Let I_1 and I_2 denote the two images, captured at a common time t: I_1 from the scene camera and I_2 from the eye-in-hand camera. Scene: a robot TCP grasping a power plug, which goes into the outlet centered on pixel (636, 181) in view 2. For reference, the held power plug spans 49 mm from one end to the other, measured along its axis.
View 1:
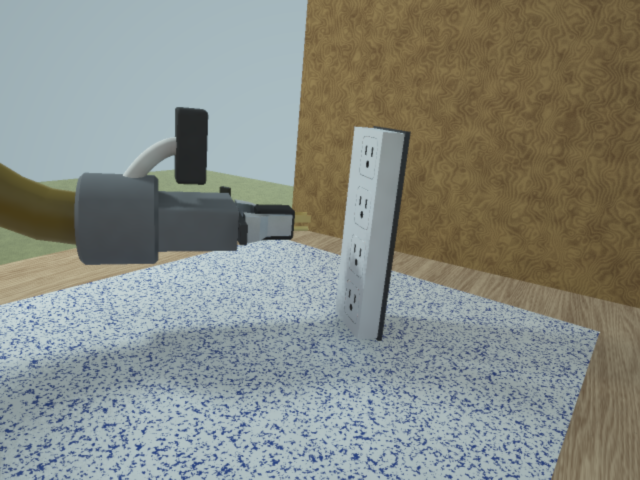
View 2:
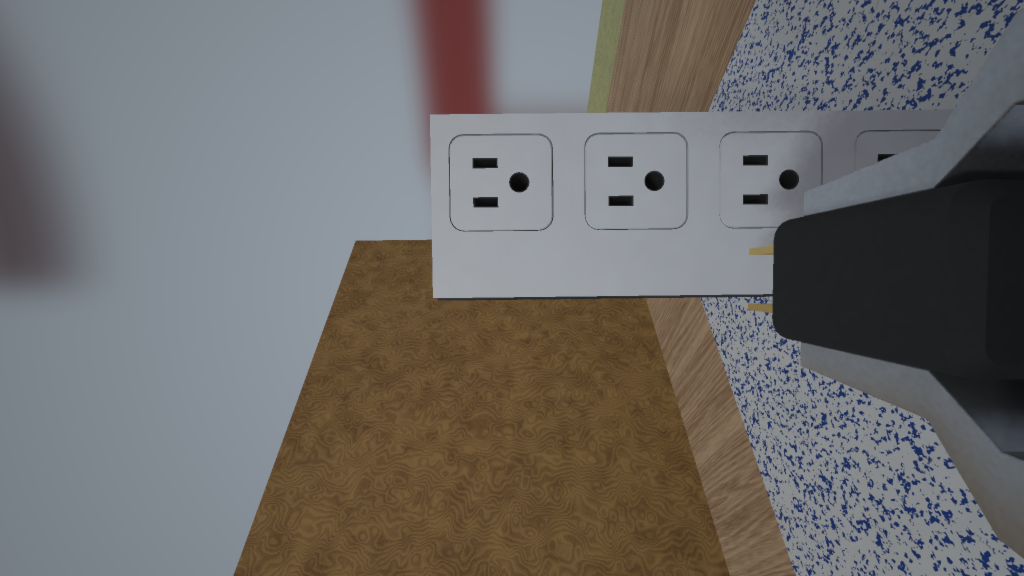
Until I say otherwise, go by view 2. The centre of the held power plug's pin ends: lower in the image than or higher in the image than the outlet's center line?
Lower
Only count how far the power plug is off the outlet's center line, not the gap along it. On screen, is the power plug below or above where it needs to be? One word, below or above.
below
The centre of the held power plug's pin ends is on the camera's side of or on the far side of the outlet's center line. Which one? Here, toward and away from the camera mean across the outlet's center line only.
Far side
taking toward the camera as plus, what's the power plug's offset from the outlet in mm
-12.0 mm
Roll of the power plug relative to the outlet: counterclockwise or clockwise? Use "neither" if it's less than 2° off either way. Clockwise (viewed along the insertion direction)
neither
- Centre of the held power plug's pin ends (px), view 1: (308, 222)
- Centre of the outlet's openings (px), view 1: (362, 208)
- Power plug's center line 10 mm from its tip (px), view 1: (297, 222)
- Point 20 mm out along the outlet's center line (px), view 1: (341, 207)
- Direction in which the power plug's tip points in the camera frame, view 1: [0.95, 0.00, 0.32]
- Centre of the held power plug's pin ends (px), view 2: (783, 279)
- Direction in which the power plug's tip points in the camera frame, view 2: [-0.01, -0.02, 1.00]
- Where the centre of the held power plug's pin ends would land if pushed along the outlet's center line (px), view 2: (702, 279)
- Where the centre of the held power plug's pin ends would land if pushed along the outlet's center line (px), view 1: (346, 222)
